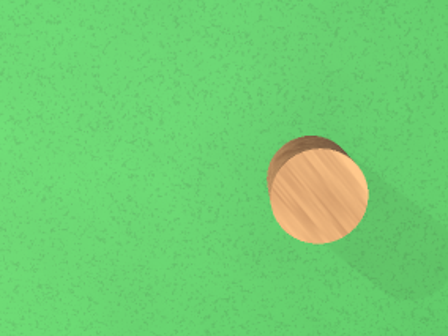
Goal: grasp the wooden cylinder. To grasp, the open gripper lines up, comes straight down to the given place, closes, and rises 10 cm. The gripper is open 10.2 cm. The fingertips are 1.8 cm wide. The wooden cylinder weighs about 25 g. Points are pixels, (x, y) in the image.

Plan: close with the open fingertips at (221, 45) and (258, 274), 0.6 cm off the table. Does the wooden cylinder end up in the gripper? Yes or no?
No
